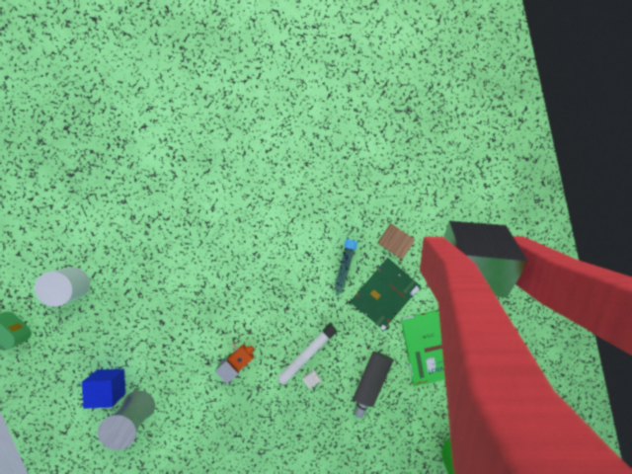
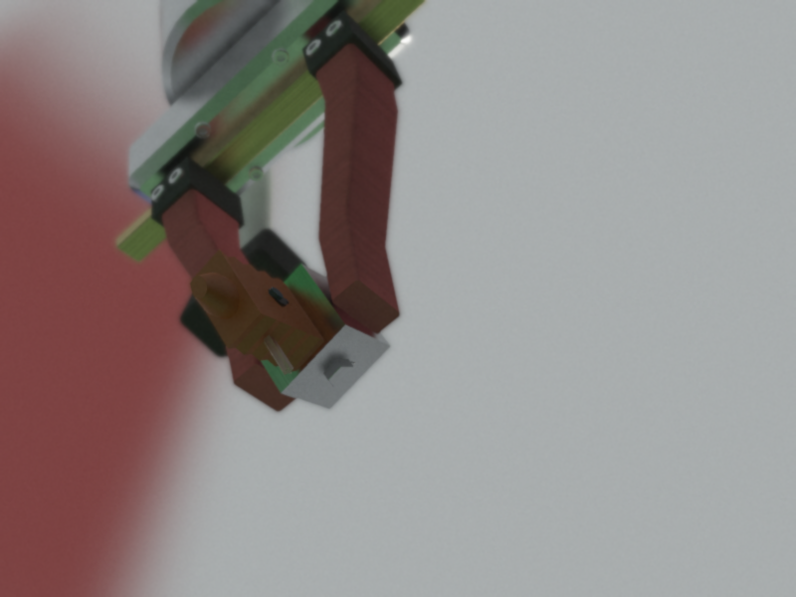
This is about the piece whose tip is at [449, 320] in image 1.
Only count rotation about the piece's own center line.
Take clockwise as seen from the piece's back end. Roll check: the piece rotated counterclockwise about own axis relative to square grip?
No
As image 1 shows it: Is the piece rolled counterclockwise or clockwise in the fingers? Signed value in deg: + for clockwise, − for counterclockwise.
9
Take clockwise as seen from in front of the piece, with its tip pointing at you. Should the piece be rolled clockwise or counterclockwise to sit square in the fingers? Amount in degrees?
9° clockwise
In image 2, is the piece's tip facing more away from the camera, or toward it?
Toward
